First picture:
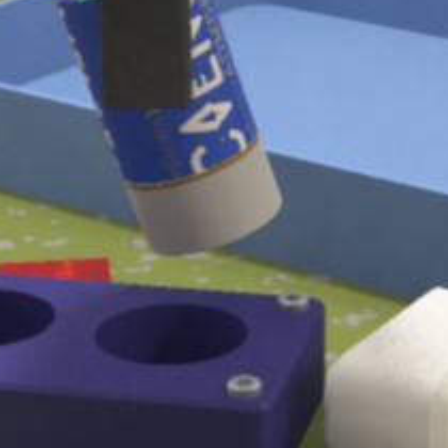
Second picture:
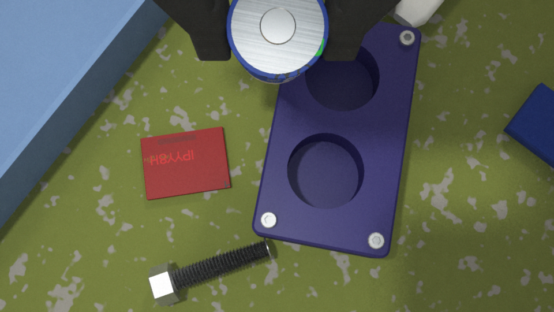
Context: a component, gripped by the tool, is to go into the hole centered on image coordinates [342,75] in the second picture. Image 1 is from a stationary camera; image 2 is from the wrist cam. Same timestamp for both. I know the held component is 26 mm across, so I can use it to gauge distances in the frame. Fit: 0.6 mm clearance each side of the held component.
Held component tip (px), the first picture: (215, 223)
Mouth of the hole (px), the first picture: (171, 333)
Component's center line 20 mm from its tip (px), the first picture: (179, 125)
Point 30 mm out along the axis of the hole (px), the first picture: (165, 172)
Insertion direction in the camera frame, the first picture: [0.00, 0.90, 0.43]
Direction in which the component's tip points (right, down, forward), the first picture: [0.30, 0.85, 0.42]
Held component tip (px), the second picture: (274, 46)
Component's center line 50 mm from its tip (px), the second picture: (277, 26)
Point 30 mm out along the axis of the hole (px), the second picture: (354, 42)
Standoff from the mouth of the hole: 11.3 mm
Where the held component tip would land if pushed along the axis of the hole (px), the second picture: (274, 58)
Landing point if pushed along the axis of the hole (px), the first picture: (216, 281)
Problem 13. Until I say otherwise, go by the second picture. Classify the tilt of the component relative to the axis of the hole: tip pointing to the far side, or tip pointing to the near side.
Far side
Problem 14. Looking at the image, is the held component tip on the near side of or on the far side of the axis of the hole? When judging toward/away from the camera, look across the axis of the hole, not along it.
Far side
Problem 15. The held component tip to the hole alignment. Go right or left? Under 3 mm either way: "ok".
Right
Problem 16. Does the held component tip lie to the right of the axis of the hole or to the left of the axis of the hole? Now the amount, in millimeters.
Left, 25.2 mm
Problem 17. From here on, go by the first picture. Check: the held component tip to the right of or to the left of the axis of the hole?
Right
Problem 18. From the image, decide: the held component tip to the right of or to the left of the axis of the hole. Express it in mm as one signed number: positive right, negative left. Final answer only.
+8.5
